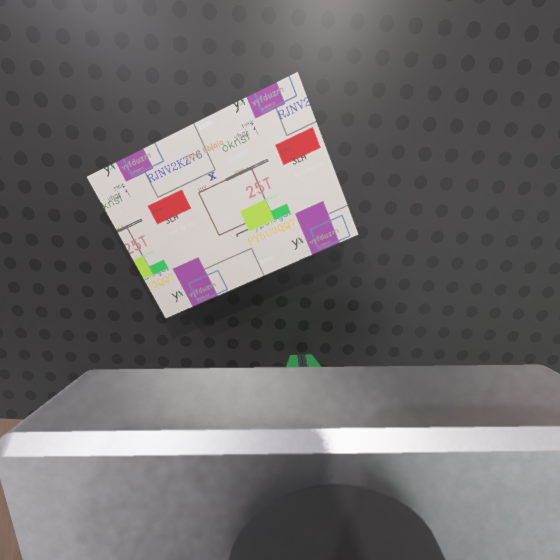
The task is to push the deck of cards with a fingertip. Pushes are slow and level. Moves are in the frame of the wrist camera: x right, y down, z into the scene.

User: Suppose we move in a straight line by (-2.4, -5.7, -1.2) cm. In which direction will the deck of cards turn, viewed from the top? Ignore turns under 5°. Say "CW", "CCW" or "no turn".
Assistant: no turn
